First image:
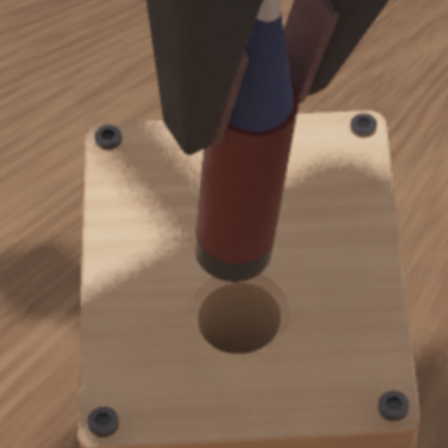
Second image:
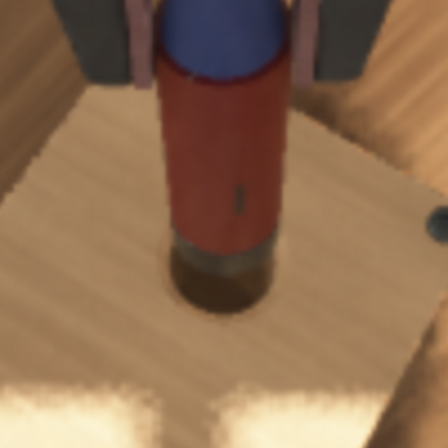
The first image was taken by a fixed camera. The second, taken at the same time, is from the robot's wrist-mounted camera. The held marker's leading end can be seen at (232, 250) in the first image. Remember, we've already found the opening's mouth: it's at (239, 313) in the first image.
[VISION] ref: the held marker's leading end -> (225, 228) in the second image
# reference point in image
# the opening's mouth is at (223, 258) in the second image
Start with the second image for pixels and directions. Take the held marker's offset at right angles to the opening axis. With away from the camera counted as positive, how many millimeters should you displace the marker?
2.3 mm

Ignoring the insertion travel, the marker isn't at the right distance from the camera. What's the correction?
Move it farther from the camera.

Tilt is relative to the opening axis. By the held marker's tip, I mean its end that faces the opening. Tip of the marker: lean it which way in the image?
Left

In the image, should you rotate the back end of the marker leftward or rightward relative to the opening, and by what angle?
Rightward, 5°

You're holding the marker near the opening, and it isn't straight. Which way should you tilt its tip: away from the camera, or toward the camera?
away

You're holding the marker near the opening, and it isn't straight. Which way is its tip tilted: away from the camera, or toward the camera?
toward
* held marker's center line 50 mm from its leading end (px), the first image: (252, 107)
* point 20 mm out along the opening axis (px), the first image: (235, 262)
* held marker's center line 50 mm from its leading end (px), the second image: (222, 39)
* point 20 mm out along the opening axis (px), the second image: (230, 217)
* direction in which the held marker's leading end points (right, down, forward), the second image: [0.02, 0.52, 0.85]
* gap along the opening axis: 21.2 mm
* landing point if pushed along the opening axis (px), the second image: (218, 271)
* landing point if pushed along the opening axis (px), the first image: (236, 304)

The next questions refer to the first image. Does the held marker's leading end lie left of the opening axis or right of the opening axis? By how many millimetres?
left, 0.4 mm
